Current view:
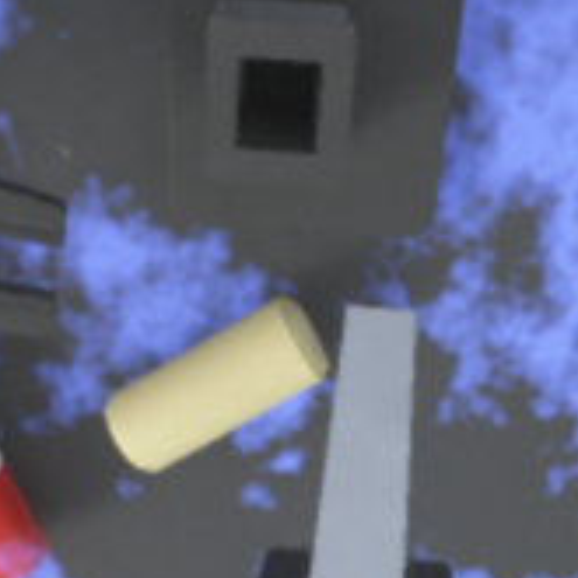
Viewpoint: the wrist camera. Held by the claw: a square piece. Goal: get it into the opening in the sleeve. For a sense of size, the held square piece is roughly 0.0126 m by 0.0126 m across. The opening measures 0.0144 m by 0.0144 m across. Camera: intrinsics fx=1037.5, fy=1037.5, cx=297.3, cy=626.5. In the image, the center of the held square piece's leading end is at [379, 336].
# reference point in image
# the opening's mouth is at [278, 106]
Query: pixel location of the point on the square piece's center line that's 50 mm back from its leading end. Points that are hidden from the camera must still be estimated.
[363, 506]
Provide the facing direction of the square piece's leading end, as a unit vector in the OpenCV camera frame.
[0.10, -0.72, 0.68]
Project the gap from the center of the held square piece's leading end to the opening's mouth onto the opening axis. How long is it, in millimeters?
Can't tell exactly from nearly end-on: roughly 3 to 24 mm. A side view would help.
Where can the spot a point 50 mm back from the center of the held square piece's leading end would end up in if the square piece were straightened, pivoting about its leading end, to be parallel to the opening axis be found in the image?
[401, 459]
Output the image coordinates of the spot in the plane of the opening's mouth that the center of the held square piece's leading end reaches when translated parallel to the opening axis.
[376, 325]
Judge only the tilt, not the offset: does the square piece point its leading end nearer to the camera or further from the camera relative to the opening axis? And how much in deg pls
nearer, 9.0°
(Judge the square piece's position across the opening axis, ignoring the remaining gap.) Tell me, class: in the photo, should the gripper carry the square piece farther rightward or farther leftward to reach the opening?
It should carry it farther leftward.
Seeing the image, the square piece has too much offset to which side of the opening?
The right
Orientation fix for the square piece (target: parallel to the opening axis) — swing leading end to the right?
no
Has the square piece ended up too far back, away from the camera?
Yes
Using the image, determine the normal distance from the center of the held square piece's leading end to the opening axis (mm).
42.8 mm
